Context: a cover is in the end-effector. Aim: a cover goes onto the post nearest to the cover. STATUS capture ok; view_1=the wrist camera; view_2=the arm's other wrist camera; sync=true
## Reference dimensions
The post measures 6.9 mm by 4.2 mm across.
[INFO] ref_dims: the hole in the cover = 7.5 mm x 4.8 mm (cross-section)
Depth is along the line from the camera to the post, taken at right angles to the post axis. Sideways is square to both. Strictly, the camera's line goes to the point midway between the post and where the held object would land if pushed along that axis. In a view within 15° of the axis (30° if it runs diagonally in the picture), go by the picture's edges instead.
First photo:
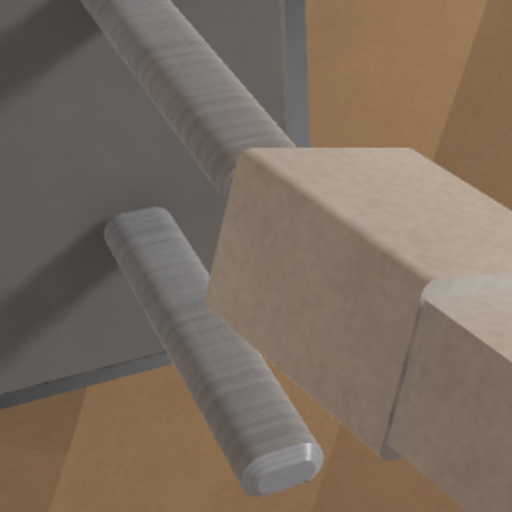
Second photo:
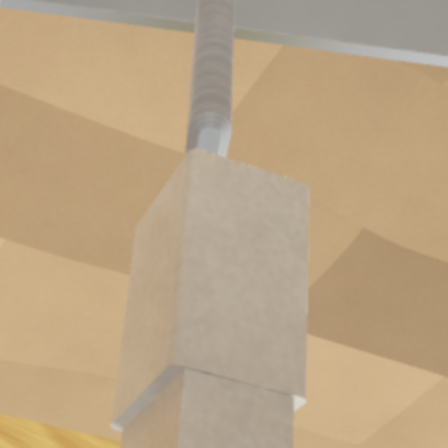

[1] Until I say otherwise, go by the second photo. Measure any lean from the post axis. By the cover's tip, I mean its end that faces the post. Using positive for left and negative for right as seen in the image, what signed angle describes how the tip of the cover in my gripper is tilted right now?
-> -2°

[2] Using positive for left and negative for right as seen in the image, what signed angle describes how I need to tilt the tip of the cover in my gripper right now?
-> 2°

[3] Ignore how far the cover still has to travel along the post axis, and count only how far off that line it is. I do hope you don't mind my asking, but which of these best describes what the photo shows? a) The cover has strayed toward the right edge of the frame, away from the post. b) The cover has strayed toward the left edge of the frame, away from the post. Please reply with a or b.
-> a

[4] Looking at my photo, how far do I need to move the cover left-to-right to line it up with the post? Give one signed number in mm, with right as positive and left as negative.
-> -1.4 mm

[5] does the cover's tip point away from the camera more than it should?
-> no

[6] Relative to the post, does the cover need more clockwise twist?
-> No.

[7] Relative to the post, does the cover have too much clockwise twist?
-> Yes.
